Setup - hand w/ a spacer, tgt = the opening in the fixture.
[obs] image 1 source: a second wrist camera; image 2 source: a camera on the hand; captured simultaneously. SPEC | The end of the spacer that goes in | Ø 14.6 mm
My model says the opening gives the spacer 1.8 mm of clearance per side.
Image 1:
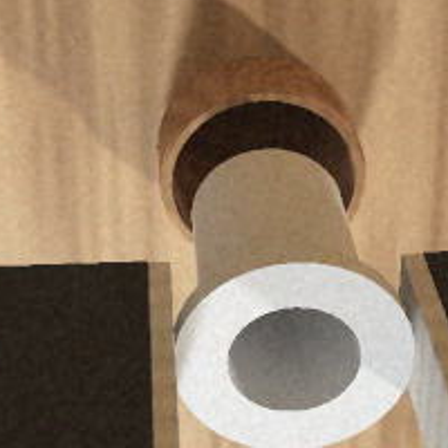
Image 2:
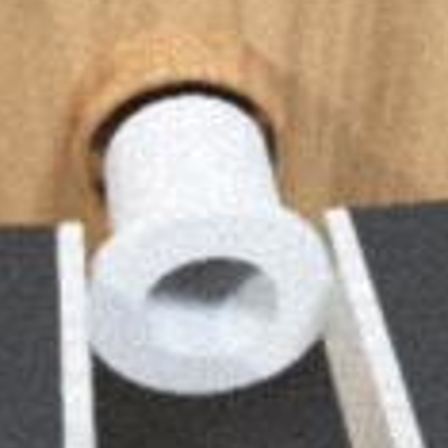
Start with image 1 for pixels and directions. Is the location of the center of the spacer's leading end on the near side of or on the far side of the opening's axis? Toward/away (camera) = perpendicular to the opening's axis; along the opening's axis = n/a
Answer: far side
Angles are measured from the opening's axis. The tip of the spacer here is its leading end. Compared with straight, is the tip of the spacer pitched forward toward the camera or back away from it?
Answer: The tip is pitched forward toward the camera.
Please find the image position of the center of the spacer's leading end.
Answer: [266, 212]
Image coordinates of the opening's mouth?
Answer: [263, 182]
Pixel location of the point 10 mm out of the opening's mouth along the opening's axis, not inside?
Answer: [276, 243]
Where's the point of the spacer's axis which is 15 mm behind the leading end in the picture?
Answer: [287, 323]
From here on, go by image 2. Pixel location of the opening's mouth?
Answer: [182, 158]
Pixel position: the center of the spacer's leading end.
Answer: [185, 164]
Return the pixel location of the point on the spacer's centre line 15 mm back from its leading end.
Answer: [204, 273]
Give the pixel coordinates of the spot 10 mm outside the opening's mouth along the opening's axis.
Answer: [193, 231]
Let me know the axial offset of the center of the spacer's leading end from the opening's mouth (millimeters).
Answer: 2.7 mm
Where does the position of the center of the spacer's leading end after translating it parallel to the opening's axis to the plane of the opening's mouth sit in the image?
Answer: [182, 145]
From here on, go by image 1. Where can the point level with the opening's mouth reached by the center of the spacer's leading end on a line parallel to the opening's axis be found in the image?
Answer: [263, 196]
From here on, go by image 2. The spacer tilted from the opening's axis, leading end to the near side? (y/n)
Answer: no
